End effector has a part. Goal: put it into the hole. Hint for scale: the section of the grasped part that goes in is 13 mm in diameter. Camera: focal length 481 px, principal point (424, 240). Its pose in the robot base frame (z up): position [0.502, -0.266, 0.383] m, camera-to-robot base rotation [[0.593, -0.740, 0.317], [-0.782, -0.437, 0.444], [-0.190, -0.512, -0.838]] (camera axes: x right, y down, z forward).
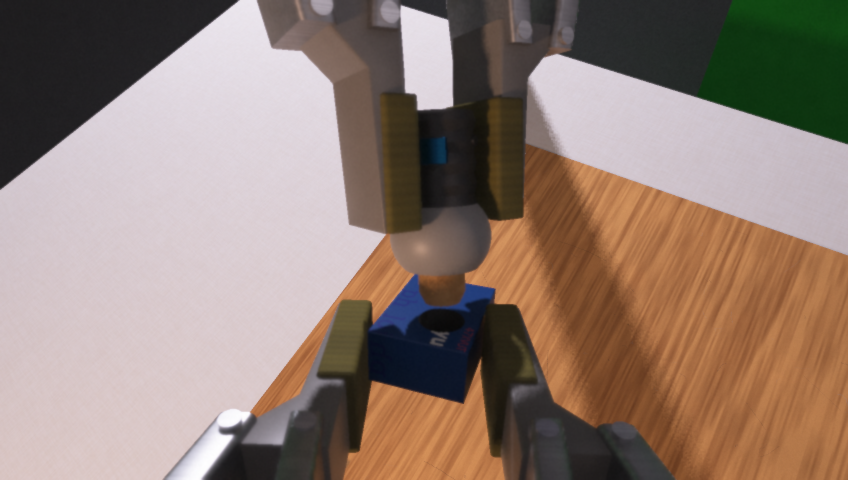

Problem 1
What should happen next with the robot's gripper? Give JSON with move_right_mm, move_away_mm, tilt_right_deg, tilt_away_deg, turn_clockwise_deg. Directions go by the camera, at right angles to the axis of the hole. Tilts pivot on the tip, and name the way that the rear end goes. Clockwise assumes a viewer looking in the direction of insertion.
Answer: {"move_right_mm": 0.0, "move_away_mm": -0.1, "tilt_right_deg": 5, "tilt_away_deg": -12, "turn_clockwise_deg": 0}
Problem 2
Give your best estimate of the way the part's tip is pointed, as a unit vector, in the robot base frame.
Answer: [-0.65, -0.39, -0.65]
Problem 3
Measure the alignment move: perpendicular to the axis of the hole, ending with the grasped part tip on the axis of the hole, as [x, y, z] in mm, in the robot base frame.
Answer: [0.0, -0.1, 0.0]
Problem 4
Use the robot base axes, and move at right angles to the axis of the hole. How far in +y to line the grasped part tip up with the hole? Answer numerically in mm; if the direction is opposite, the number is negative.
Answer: -0.1
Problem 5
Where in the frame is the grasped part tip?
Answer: (442, 301)
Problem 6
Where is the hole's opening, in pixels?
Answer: (441, 319)
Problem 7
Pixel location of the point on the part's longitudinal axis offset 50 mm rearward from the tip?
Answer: (436, 118)
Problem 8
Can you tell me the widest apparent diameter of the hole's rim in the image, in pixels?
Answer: 46 px
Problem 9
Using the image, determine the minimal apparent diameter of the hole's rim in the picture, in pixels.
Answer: 24 px
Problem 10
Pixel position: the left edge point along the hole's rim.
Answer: (418, 318)
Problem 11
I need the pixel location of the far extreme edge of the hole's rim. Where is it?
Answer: (442, 308)
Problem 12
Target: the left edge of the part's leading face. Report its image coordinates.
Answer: (425, 301)
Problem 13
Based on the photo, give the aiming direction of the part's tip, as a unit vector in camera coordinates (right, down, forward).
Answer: [0.04, 0.99, 0.16]
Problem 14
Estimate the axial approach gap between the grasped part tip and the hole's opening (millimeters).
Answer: 5.9 mm
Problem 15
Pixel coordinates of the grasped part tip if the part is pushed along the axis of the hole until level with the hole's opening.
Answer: (441, 319)
